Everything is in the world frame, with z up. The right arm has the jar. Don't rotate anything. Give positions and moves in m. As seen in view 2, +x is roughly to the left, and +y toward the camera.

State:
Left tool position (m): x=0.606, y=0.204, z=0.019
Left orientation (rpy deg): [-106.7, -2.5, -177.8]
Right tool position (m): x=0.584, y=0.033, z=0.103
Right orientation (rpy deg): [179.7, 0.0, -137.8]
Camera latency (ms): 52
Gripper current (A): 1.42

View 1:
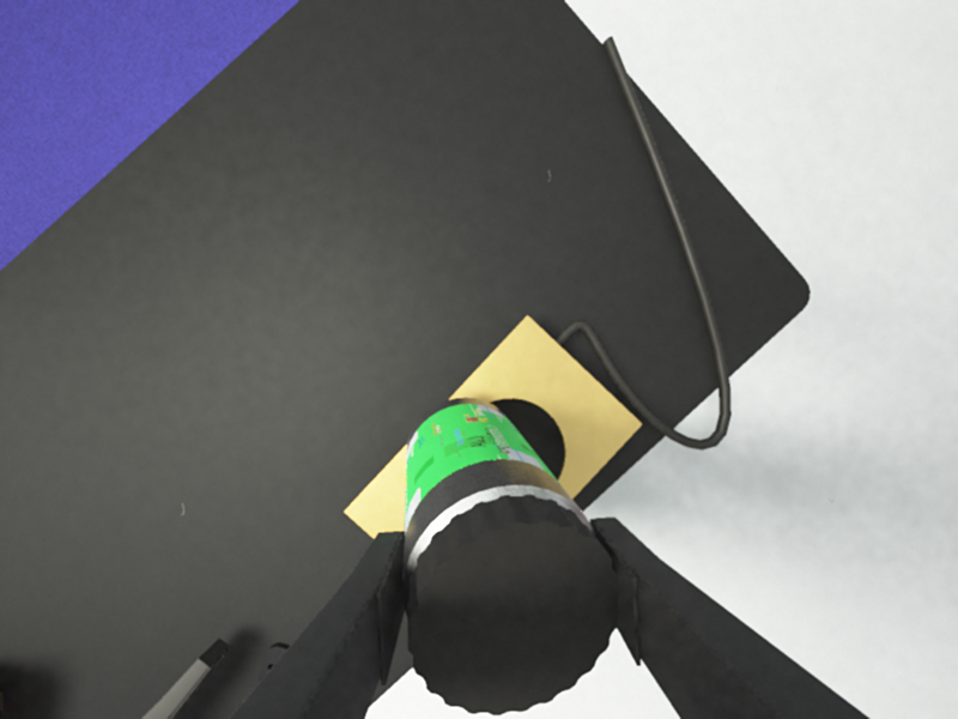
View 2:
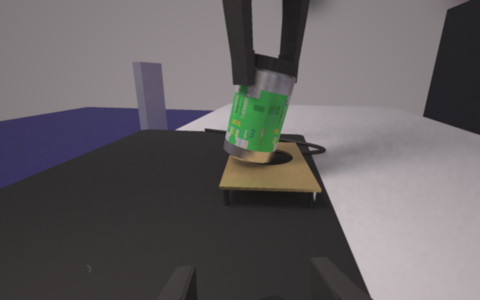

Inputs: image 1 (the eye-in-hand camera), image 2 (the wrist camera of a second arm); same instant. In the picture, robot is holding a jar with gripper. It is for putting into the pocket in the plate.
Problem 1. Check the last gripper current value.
1.42 A
